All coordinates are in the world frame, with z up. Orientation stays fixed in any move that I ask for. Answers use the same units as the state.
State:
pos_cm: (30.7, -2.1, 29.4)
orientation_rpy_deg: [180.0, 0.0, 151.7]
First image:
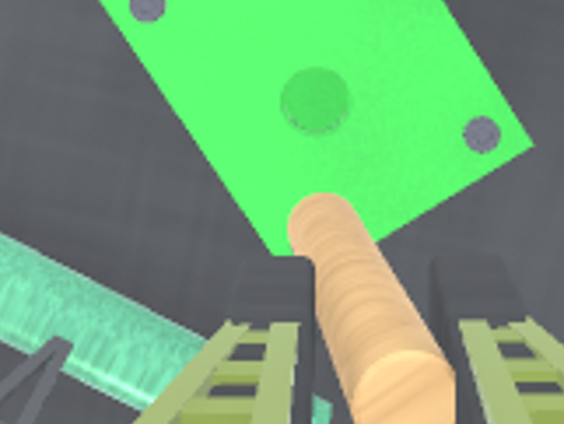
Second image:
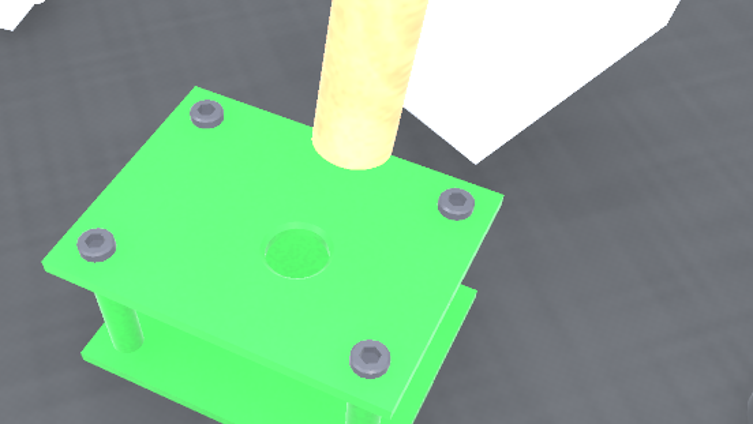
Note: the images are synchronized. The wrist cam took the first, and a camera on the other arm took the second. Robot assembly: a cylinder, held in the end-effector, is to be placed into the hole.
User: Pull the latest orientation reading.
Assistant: [180.0, 0.0, 151.7]

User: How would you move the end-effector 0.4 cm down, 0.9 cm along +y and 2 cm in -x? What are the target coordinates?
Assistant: (28.7, -1.2, 29.0)
